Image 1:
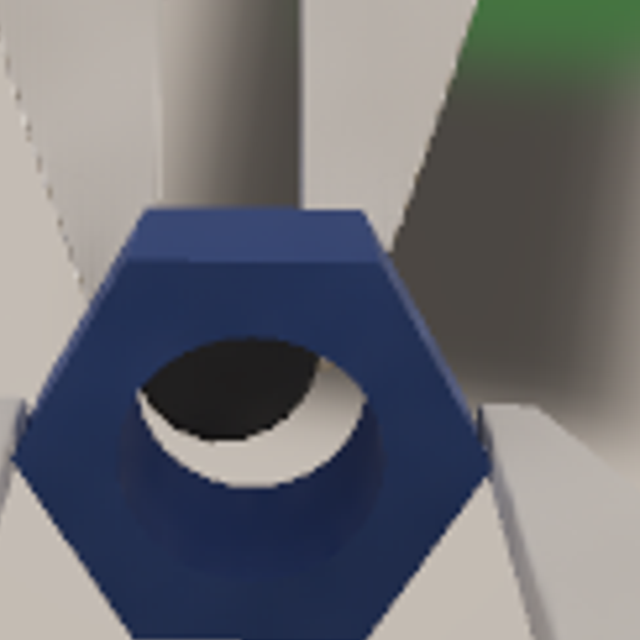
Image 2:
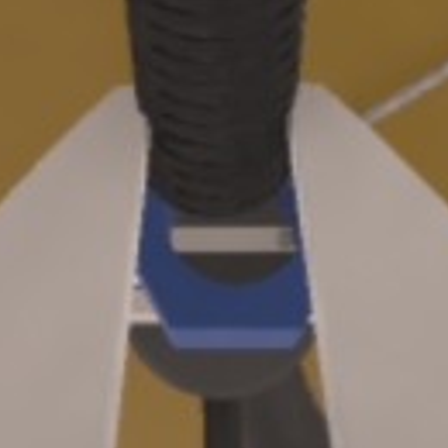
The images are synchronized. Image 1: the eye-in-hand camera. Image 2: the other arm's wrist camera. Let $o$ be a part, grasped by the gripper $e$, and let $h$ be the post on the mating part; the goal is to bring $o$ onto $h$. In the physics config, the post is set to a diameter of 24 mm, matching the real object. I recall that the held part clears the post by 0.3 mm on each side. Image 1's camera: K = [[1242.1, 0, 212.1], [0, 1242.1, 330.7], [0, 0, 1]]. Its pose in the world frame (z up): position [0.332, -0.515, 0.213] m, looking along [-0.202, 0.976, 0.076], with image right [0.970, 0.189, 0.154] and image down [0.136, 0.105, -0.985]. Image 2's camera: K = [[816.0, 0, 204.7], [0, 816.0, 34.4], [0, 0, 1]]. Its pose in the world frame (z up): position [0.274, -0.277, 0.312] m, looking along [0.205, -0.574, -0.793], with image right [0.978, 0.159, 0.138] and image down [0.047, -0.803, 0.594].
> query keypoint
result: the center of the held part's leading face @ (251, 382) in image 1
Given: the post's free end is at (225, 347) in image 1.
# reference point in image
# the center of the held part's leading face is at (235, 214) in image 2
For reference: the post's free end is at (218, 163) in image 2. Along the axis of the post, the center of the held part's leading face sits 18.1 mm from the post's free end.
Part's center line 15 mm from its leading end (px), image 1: (250, 439)
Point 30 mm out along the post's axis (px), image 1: (224, 354)
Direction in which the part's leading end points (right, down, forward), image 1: [0.04, -0.33, 0.94]
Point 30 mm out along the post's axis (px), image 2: (219, 268)
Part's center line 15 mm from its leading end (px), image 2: (232, 237)
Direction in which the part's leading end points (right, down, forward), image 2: [0.00, -0.49, -0.87]
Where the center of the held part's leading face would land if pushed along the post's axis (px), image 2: (235, 147)
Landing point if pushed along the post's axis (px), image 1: (248, 374)
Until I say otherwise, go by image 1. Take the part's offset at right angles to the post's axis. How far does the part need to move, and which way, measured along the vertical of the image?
3.4 mm toward the top
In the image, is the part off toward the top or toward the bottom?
Bottom
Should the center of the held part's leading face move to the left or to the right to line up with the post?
Left
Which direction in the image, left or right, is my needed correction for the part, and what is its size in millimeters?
Left, 2.9 mm
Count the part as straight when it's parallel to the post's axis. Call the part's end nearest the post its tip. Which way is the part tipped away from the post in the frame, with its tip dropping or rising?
rising
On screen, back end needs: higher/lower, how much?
Higher, 18°
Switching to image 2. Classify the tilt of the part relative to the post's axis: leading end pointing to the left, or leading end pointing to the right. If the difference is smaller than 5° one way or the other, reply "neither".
neither
